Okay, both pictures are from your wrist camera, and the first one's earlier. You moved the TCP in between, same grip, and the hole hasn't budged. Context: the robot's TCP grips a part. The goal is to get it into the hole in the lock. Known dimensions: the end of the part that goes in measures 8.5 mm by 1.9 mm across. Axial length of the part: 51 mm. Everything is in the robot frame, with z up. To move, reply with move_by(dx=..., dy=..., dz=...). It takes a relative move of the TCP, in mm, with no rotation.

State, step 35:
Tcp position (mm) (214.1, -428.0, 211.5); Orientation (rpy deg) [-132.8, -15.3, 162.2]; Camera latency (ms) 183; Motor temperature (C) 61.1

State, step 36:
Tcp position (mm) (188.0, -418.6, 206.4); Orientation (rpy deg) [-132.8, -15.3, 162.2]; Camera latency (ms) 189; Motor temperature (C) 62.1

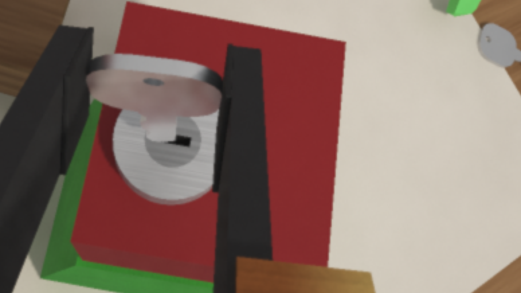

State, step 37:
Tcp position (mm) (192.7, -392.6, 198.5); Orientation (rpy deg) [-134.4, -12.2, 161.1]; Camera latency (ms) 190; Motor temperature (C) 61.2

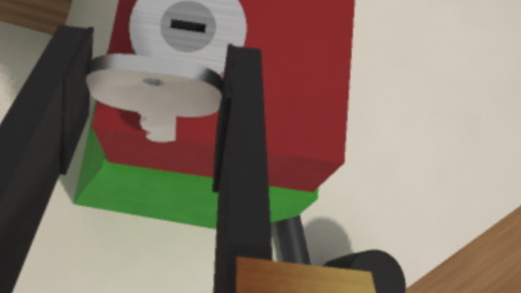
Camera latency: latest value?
190 ms
